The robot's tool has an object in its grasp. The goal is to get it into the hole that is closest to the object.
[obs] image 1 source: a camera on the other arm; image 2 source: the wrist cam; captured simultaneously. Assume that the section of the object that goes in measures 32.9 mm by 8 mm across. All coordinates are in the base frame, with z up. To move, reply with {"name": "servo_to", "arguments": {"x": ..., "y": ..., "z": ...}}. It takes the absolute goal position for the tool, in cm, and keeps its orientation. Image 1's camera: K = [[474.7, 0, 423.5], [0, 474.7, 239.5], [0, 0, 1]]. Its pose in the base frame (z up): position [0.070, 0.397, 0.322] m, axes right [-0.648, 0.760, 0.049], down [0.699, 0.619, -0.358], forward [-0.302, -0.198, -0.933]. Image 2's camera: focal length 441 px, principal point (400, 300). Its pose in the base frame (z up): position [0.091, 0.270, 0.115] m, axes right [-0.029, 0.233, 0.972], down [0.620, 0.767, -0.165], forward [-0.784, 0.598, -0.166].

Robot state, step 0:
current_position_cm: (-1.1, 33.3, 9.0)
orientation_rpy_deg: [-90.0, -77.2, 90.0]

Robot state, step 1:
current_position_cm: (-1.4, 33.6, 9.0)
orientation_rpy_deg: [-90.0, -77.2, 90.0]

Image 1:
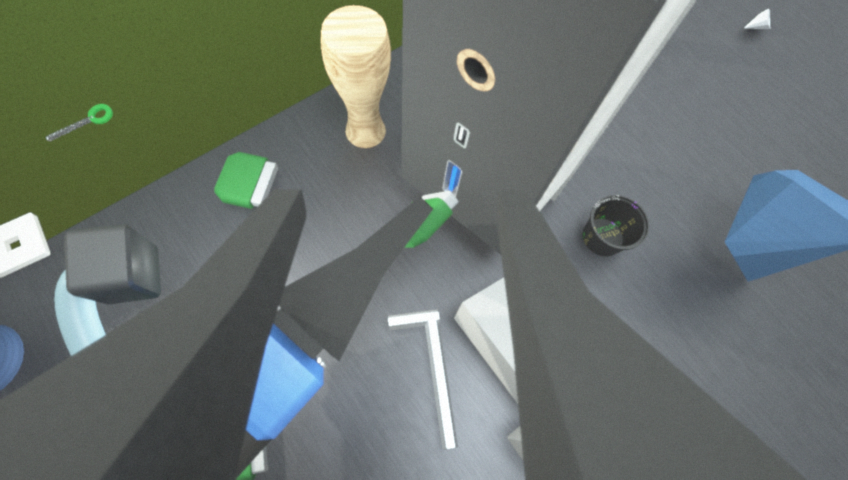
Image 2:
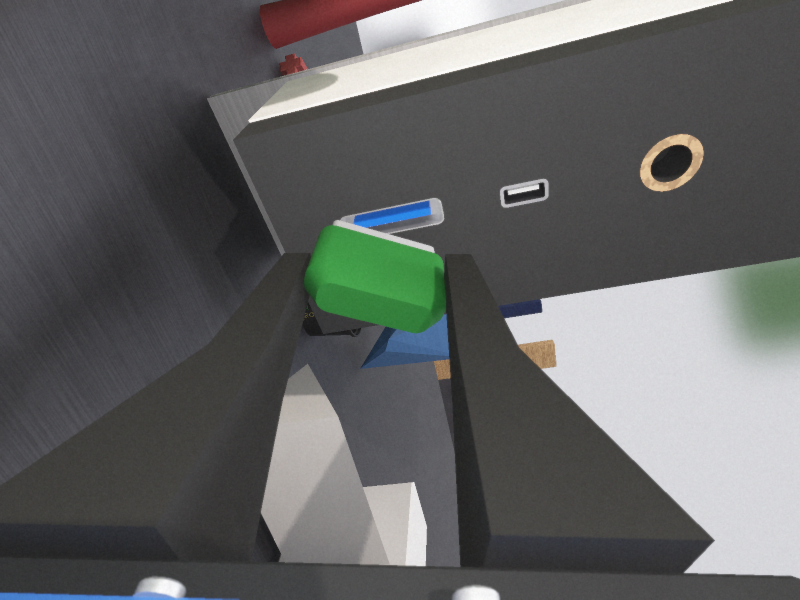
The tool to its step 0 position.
{"name": "servo_to", "arguments": {"x": -1.1, "y": 33.3, "z": 9.0}}
